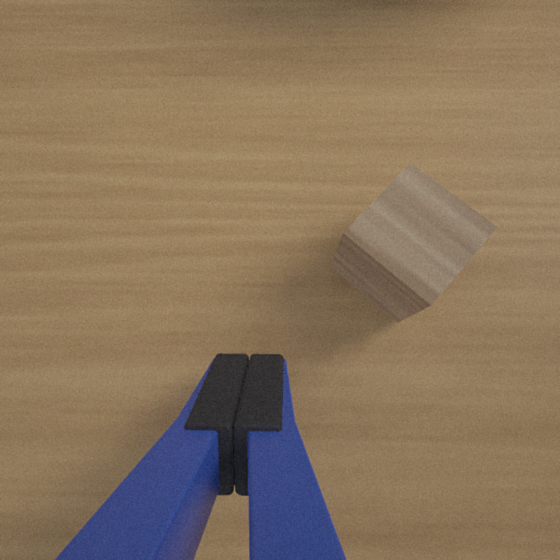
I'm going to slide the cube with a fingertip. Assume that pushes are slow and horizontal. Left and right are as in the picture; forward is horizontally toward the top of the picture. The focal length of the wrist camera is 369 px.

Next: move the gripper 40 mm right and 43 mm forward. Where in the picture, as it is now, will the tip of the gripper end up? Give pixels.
(381, 235)

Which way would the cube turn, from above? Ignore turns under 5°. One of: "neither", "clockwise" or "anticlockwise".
clockwise

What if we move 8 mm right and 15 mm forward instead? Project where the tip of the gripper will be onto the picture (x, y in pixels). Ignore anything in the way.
(279, 326)
